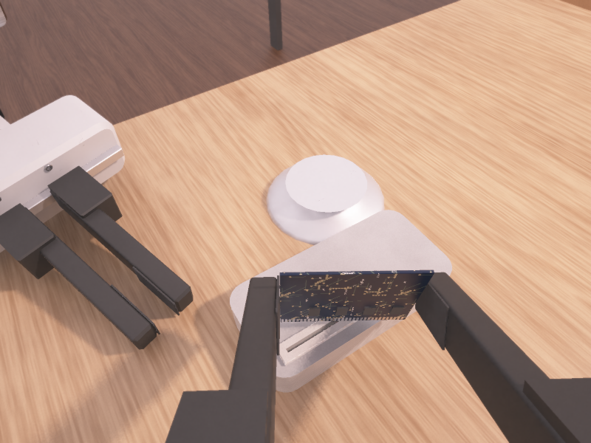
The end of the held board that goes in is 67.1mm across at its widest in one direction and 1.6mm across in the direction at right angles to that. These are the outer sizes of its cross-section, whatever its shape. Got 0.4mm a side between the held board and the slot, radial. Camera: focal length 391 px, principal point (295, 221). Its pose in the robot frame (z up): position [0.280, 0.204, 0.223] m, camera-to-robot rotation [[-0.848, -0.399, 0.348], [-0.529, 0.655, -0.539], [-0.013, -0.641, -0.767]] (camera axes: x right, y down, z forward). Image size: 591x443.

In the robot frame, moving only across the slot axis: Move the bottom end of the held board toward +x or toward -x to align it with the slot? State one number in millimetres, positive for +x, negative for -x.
1.7
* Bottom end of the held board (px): (342, 319)
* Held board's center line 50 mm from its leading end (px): (356, 274)
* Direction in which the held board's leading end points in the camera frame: [-0.03, 0.59, 0.80]

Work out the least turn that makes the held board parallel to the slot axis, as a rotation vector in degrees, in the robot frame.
[2, 4, 0]

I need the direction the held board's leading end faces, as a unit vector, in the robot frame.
[0.06, -0.03, -1.00]
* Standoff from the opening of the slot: 1.4 mm
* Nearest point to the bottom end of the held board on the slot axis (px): (340, 316)
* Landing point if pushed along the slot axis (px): (342, 320)

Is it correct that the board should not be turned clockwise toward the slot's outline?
Yes

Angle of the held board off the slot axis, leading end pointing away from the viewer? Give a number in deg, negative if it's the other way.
2.8

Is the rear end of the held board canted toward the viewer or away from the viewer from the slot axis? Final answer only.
Toward

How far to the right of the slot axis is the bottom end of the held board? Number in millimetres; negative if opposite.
1.4

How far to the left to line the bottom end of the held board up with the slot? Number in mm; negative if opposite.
1.4

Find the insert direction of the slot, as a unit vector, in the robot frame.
[0.00, 0.00, -1.00]
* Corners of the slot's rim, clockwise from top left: (286, 348), (386, 287), (388, 290), (289, 352)
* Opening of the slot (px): (340, 318)
